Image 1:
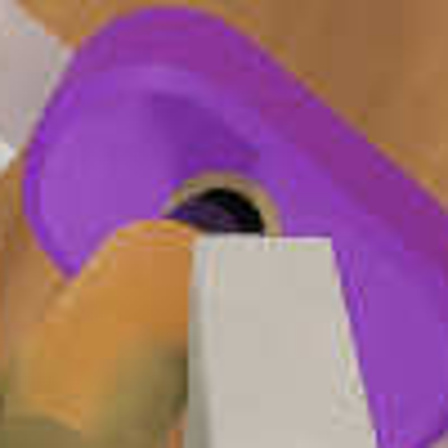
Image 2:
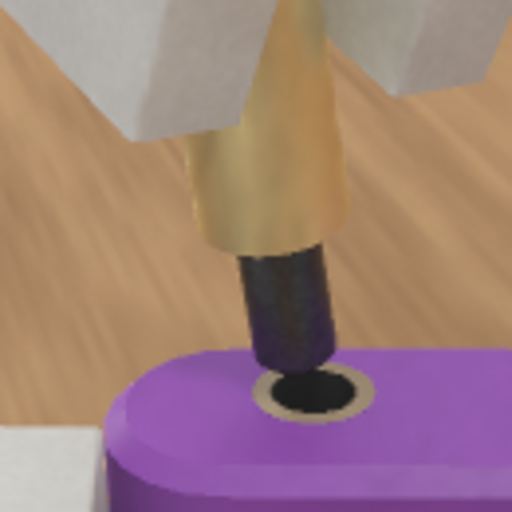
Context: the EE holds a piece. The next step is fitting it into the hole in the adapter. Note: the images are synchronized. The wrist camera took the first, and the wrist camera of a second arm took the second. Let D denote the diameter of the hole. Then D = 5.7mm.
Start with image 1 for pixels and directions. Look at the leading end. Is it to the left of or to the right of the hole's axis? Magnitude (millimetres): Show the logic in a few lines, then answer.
Leading end at [203, 235], hole at [221, 228]
Gap along the axis ≈ 2.7 mm
Pushed straight in, it lands at [206, 221]
Its miss has a component of 16.2 px to the left
Scale that way ≈ 14.98 px/mm
Offset = 16.2 / 14.98 = 1.1 mm
Answer: Left, 1.1 mm
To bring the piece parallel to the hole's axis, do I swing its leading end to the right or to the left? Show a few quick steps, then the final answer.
Leading end at [203, 235]
30 mm back along its center line: [81, 409]
If it were straight, that would be at [163, 422]
The difference has a component of 82.5 px to the left
At about 18.09 px/mm, that's 82.5 / 18.09 = 4.6 mm
Its back end leans asin(4.6 / 30) = 9° that way, so its leading end points to the right
Answer: Left
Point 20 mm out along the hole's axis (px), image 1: [198, 342]
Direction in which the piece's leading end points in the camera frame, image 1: [0.34, -0.23, 0.91]
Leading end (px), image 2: [297, 358]
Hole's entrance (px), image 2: [313, 391]
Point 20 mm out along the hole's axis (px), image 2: [311, 112]
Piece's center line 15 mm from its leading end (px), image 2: [264, 160]
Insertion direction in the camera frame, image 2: [0.03, 0.91, 0.41]
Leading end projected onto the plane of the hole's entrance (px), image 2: [297, 394]
